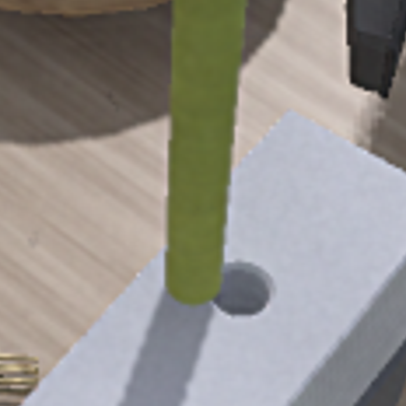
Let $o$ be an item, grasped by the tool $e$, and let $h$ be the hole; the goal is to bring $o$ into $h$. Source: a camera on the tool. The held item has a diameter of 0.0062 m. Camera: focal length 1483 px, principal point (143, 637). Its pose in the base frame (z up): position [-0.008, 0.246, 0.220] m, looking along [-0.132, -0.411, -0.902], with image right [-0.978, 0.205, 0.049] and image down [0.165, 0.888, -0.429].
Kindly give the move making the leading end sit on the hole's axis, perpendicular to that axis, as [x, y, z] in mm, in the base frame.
[-5.3, 0.9, 0.0]

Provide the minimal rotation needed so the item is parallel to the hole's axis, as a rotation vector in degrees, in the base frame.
[2, -3, 0]

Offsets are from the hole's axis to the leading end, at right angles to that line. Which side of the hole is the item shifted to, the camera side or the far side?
The camera side, 0.9 mm.

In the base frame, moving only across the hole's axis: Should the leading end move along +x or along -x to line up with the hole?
-x

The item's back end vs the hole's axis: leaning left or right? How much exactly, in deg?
2° left

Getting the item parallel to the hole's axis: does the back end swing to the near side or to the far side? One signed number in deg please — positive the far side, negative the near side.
2

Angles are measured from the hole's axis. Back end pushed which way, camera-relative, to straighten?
Away from the camera.

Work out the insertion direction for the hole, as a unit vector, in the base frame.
[0.00, 0.00, -1.00]

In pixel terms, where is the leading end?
(192, 282)

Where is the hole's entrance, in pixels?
(240, 289)

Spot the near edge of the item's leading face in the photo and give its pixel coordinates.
(189, 305)

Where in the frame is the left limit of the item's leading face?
(164, 278)

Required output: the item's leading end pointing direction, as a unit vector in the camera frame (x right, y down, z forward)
[-0.01, 0.40, 0.92]

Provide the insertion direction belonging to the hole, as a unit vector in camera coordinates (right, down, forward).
[-0.05, 0.43, 0.90]

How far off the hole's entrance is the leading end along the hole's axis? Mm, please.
1.2 mm

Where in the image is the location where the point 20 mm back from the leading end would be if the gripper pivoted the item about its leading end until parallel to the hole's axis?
(209, 148)

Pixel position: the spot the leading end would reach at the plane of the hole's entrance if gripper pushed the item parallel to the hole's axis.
(192, 289)

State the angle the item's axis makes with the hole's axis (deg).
3
